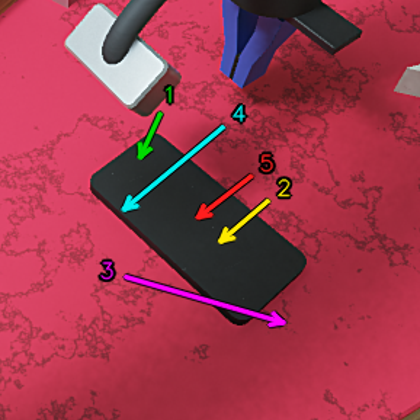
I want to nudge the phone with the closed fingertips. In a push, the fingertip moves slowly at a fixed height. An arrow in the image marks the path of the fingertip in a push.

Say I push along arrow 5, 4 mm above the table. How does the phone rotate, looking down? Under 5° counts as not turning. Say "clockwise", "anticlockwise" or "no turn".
no turn
